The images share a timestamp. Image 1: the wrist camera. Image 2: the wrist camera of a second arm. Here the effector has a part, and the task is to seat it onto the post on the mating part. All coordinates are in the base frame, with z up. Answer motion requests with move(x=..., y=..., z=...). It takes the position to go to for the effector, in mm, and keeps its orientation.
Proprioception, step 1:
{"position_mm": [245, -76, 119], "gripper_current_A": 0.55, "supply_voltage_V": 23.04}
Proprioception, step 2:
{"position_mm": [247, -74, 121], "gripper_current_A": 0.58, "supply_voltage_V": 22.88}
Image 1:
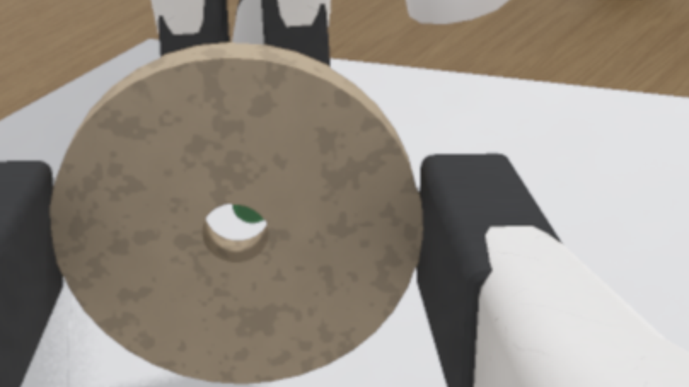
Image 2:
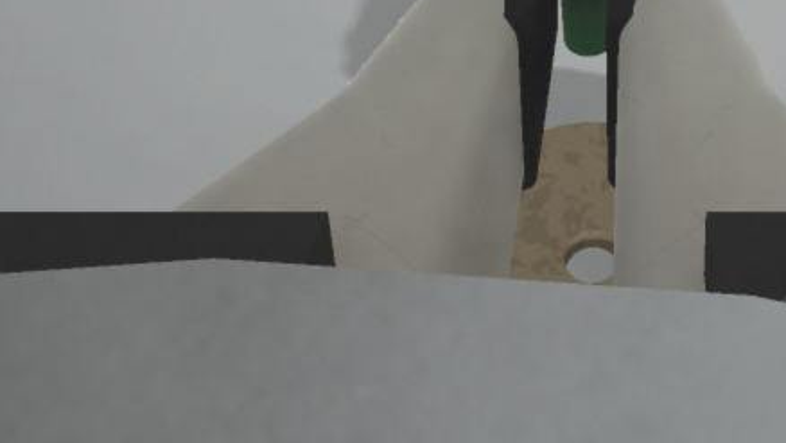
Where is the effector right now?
[247, -74, 121]

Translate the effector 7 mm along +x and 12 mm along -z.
move(x=254, y=-74, z=109)

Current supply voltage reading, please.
22.88 V
